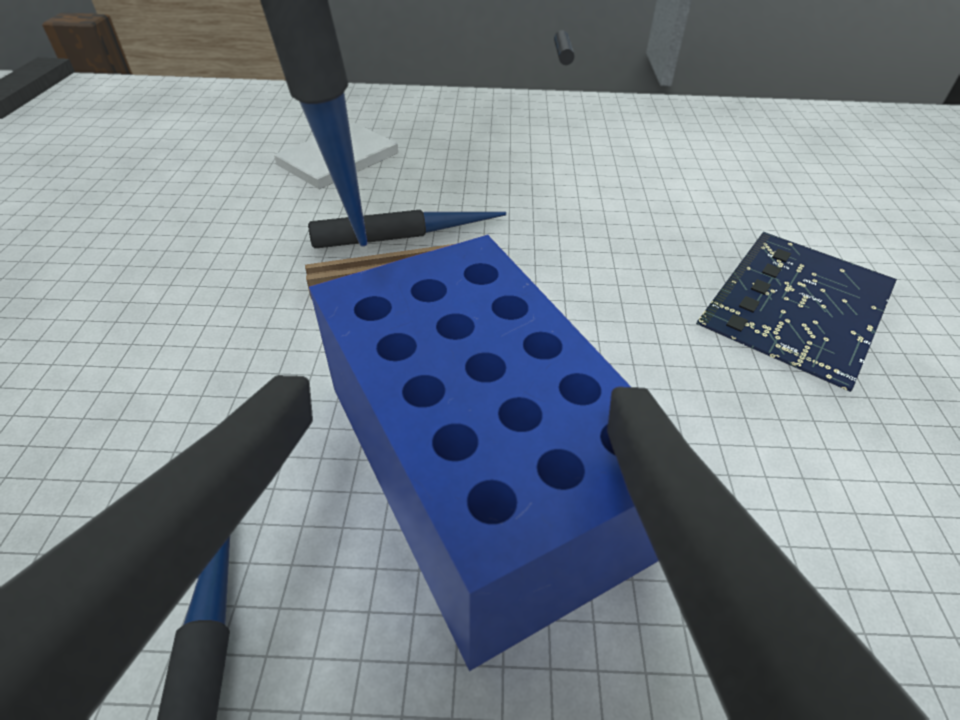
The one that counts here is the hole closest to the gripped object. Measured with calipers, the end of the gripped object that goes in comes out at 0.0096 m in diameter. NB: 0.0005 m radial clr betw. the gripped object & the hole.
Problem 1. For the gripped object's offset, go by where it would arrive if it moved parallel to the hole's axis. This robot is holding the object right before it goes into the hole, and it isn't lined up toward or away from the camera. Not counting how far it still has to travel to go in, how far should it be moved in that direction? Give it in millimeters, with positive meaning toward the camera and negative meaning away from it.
-1.0 mm
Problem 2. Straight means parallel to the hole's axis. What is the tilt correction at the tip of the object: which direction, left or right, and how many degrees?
Left, 6°
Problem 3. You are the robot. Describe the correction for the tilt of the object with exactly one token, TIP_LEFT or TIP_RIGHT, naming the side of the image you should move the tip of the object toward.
TIP_LEFT
